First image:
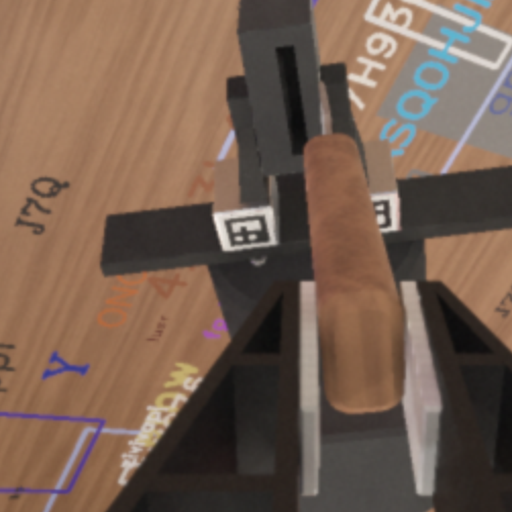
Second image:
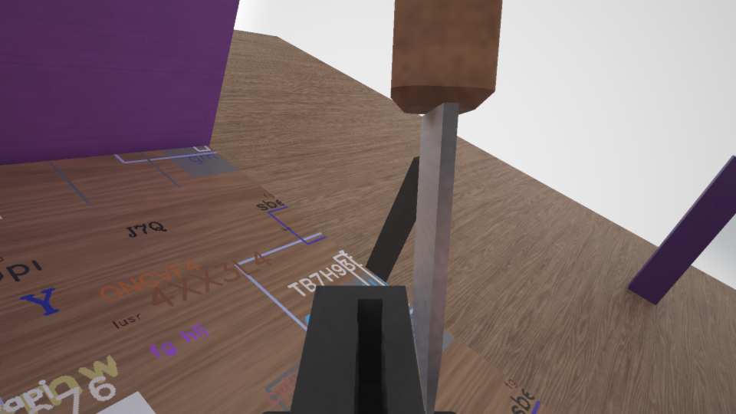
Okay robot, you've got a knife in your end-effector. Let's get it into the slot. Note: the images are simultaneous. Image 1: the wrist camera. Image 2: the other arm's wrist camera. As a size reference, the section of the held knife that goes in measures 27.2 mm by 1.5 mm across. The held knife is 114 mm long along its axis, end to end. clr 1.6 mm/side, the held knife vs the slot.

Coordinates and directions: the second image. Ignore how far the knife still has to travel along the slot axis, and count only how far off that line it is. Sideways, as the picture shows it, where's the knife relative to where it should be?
Too far right
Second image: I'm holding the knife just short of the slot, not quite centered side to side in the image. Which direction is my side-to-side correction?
Leftward.
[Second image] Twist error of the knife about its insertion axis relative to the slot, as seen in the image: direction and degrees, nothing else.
clockwise 3°
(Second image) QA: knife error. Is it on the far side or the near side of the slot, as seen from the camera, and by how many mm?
Near side, 6.3 mm
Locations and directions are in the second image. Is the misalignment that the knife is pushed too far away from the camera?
No
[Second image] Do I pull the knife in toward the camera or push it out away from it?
Push it out away from the camera, 6.3 mm.
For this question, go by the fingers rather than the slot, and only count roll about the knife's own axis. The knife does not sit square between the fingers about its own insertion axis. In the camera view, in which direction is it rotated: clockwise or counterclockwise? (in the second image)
Counterclockwise
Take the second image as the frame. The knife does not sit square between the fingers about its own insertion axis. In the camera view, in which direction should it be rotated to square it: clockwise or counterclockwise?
Clockwise
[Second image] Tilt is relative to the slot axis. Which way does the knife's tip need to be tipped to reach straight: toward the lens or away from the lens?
Away from the lens, by 12°.
